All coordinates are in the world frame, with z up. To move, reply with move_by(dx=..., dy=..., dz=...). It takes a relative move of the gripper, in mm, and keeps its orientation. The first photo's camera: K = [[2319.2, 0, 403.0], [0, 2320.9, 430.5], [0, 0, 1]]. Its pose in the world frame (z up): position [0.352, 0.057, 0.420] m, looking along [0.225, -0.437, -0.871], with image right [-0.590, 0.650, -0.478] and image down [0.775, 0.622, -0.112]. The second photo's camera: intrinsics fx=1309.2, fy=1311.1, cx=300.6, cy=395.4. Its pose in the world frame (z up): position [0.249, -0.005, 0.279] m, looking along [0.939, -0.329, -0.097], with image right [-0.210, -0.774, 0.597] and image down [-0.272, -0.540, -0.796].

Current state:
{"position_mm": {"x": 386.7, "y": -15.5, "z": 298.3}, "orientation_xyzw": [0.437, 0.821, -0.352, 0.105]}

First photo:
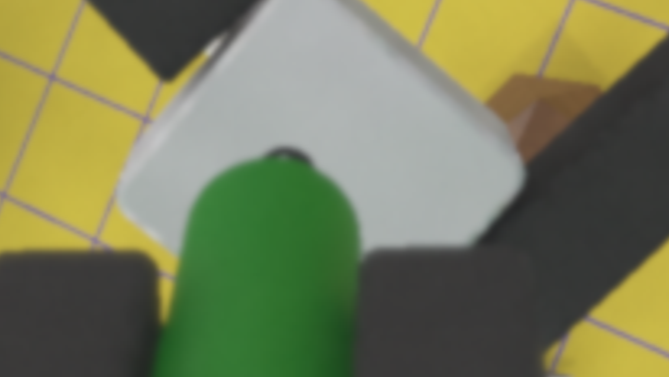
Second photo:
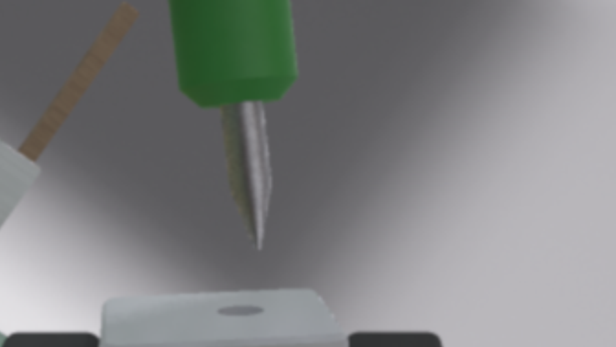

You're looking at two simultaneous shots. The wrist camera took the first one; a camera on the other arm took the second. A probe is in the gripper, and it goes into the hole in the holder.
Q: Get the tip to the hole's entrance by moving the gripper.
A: move_by(dx=2.2, dy=-3.0, dz=-6.4)
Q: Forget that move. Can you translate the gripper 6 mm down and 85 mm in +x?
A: move_by(dx=85.0, dy=0.0, dz=-6.0)
